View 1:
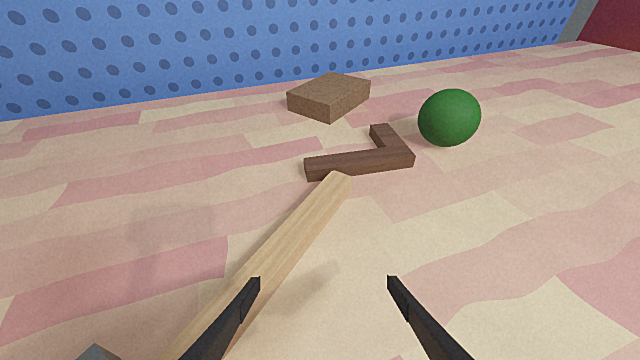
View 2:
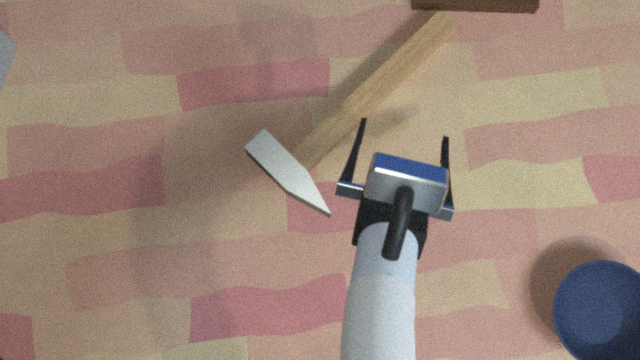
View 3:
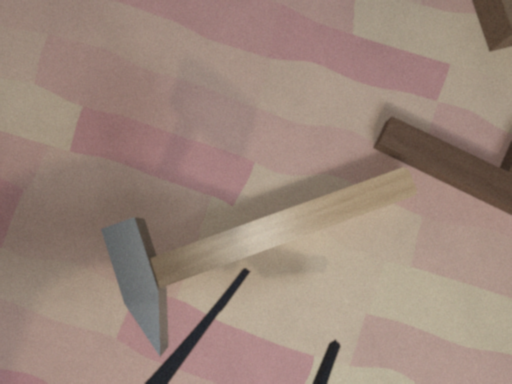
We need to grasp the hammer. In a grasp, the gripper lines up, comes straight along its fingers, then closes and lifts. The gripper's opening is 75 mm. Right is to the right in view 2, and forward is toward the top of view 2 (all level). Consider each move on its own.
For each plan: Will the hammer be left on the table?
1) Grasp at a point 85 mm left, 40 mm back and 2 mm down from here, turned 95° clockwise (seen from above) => Yes.
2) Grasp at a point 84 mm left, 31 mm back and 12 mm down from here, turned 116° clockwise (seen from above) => Yes.
